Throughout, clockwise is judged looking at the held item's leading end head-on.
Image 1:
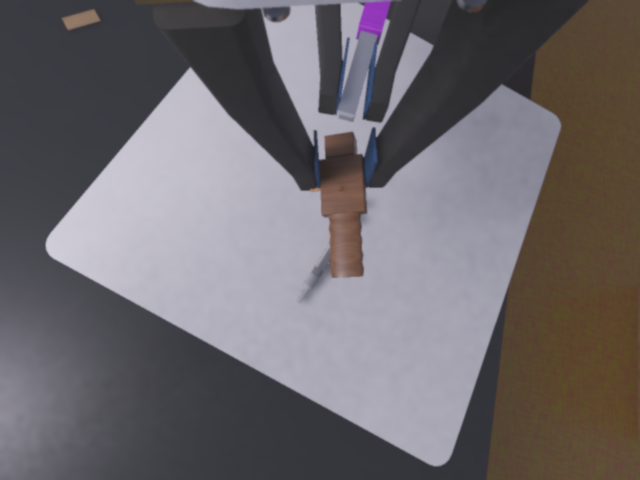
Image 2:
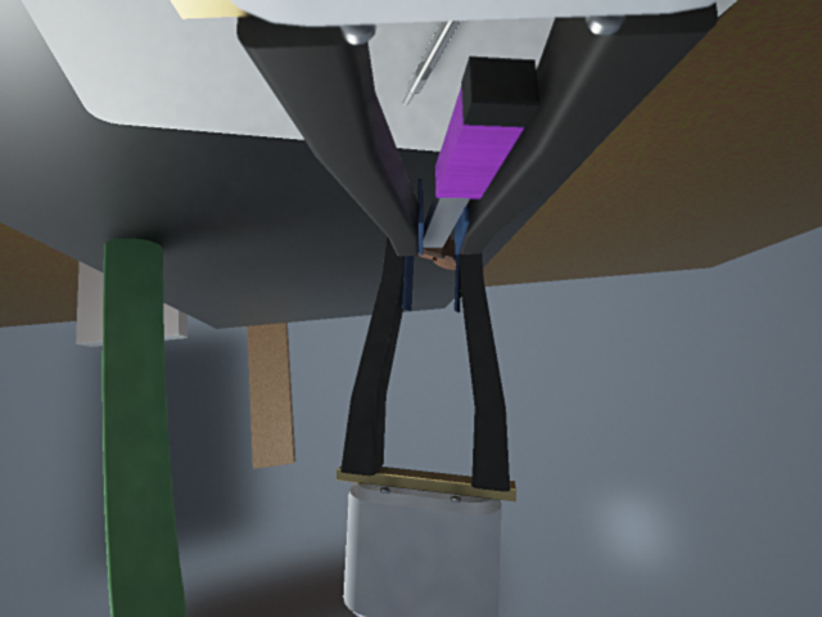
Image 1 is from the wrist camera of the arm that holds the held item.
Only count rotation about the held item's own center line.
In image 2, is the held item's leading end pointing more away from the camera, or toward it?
toward
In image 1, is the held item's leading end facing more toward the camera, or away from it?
away
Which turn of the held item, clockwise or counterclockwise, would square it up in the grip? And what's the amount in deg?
14.4 deg counterclockwise
